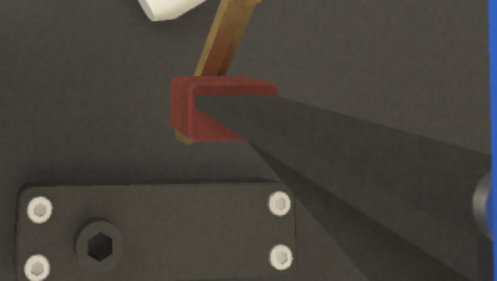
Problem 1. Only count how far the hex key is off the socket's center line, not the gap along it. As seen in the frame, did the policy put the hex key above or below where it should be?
Above
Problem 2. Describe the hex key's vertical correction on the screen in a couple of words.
Move it down
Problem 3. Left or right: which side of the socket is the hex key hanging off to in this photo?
right
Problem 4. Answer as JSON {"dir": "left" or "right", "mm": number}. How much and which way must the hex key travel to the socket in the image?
{"dir": "left", "mm": 19.6}
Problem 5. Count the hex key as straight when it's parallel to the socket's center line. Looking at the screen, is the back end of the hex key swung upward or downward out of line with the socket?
upward
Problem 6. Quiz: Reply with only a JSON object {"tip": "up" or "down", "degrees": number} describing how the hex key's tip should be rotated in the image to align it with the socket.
{"tip": "up", "degrees": 30}
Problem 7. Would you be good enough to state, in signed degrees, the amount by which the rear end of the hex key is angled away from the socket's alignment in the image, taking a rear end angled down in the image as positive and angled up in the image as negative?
-30°
